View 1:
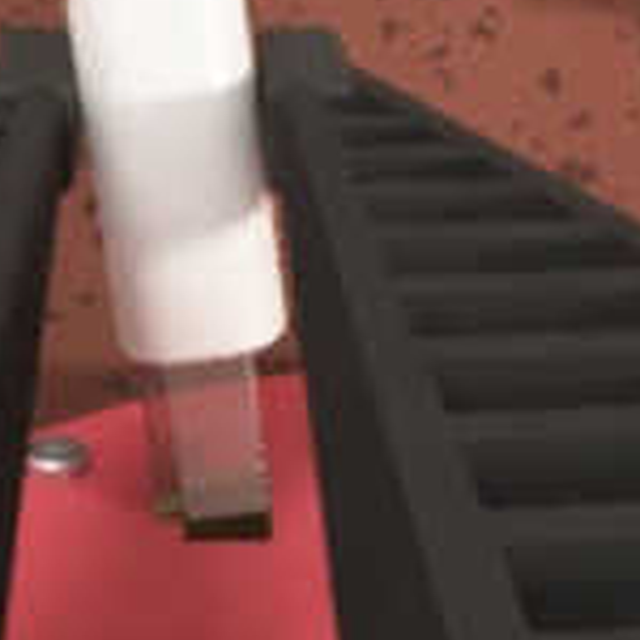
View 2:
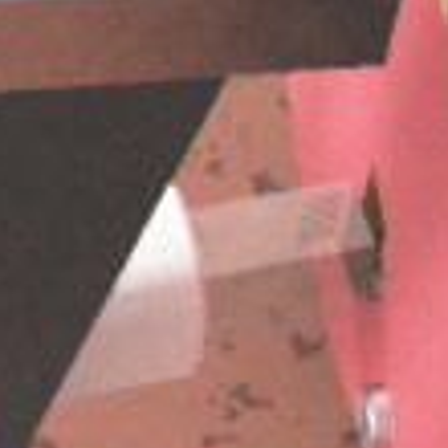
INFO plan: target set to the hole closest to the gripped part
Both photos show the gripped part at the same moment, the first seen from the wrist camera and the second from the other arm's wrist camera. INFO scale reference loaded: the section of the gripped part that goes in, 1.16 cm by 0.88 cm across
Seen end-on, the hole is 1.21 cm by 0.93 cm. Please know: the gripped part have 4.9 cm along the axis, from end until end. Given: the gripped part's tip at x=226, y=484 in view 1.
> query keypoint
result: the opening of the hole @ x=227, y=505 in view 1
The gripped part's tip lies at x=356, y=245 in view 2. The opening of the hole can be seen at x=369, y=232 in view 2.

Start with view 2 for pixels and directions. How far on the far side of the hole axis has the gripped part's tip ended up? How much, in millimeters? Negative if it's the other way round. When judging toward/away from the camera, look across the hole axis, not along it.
2

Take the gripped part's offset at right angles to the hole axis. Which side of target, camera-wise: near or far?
Far.

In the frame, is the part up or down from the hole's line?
It's down from the line in the frame.

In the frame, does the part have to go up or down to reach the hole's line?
It has to go up in the frame.

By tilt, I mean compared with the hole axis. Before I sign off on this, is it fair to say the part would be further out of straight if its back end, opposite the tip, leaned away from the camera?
No

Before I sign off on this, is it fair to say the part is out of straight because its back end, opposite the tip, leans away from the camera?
No

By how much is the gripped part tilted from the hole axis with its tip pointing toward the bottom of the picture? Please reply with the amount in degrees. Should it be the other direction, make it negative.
-7.0

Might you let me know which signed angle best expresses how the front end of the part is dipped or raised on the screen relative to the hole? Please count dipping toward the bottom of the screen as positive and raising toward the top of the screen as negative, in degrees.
-7.0°

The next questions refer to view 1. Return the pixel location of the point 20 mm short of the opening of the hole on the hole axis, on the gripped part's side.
x=229, y=280

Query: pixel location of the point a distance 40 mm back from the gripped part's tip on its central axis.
x=159, y=18

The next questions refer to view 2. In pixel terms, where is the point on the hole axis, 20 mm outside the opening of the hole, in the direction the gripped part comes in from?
x=134, y=248

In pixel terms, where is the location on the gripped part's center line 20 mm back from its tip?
x=128, y=290

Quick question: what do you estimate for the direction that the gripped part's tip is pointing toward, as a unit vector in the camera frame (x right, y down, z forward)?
[0.98, -0.19, 0.12]

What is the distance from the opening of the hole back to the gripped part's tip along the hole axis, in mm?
1 mm

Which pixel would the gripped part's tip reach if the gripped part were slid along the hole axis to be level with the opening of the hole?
x=366, y=244

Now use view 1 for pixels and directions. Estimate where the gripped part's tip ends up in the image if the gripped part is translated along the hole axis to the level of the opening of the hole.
x=226, y=493
